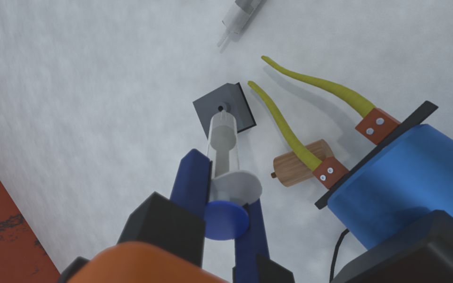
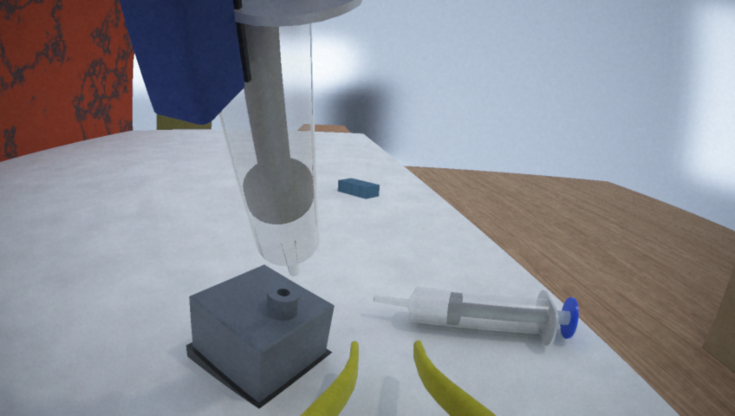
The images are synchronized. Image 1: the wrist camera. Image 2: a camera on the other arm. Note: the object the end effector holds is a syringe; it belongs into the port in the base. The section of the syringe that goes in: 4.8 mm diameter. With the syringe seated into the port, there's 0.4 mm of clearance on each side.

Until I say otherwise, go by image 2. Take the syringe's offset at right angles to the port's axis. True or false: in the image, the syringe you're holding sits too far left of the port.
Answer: False
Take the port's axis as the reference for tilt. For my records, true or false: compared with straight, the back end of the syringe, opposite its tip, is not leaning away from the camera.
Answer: True
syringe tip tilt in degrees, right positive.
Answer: 9.2
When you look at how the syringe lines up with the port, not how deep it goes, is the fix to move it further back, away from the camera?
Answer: Yes
